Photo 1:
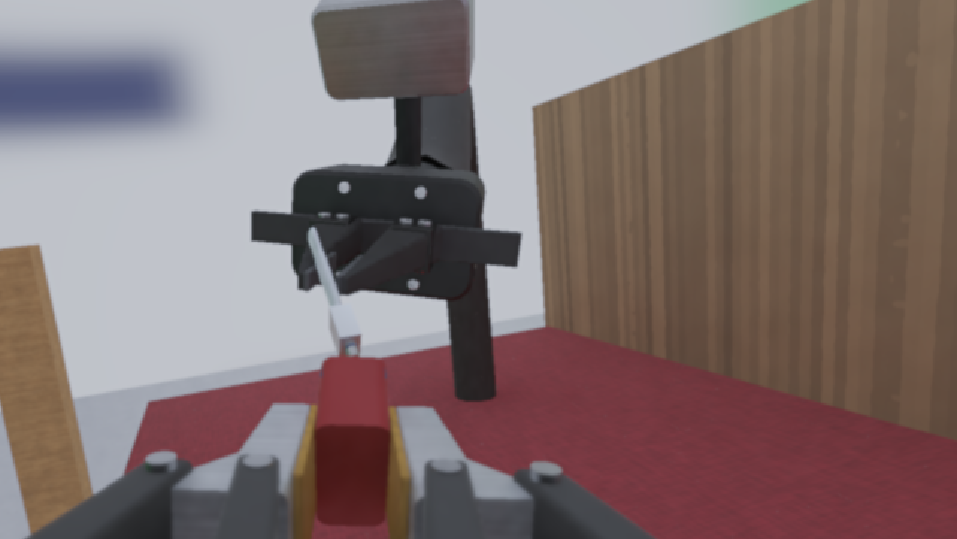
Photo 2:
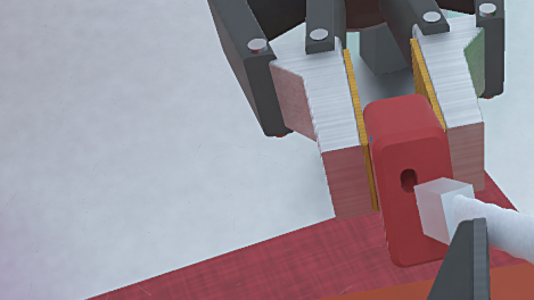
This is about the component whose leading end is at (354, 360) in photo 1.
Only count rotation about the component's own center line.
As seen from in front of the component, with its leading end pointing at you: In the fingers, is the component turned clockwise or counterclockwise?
clockwise
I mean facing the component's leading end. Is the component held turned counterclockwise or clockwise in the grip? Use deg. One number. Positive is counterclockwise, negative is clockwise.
-7.7
